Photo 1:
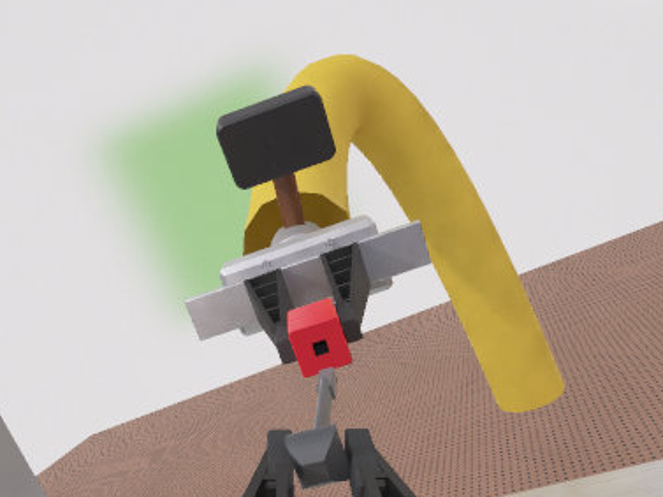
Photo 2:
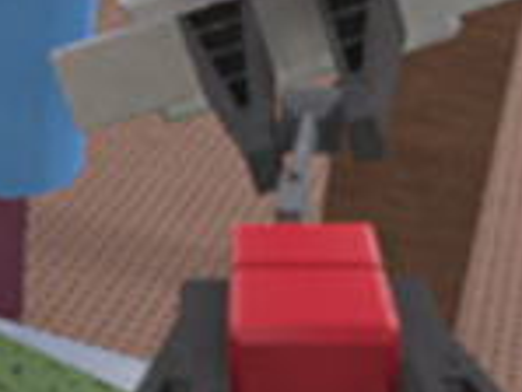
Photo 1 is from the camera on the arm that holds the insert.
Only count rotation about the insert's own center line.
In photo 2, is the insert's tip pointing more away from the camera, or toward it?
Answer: toward
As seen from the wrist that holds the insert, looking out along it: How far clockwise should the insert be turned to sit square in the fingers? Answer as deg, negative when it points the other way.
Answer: 17.8
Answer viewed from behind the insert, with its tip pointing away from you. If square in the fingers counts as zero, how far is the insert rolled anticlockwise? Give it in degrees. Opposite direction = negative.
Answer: 17.8
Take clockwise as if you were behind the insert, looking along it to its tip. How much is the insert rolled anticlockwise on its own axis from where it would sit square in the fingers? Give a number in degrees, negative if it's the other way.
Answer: 17.8
